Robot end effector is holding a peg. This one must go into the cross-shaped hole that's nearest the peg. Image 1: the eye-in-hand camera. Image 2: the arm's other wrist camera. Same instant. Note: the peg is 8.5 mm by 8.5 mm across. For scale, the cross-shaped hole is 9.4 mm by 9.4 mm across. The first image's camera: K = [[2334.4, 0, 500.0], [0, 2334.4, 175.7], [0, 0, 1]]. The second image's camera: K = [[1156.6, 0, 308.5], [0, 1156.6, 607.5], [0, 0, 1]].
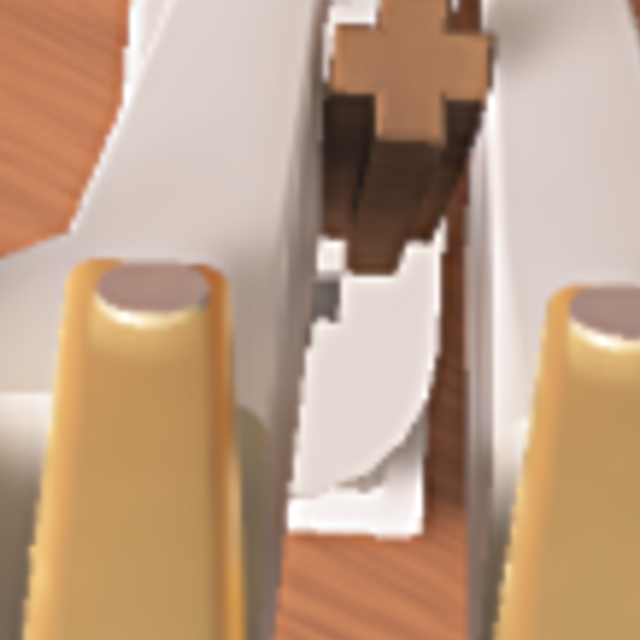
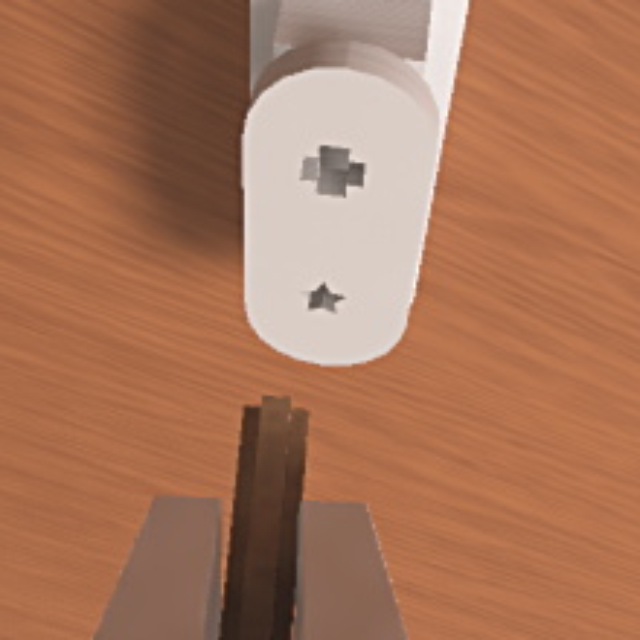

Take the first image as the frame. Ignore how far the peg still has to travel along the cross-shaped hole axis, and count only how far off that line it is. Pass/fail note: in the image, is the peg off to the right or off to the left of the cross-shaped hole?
Off to the right

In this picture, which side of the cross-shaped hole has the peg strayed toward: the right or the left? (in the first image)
It has strayed toward the right.

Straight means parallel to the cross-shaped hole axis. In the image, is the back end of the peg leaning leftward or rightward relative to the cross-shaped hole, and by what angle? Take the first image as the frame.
Leftward, 3.1°

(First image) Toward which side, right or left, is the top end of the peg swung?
left

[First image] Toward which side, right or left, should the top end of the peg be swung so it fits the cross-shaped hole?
right
